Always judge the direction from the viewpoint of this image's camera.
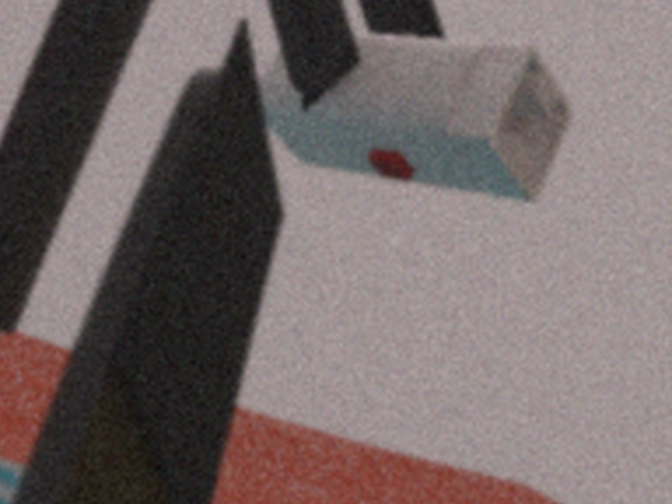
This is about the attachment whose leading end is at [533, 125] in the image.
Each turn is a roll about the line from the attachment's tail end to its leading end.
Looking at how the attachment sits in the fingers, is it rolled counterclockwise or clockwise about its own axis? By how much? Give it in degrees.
clockwise, 17°
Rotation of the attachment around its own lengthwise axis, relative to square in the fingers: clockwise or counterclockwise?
clockwise
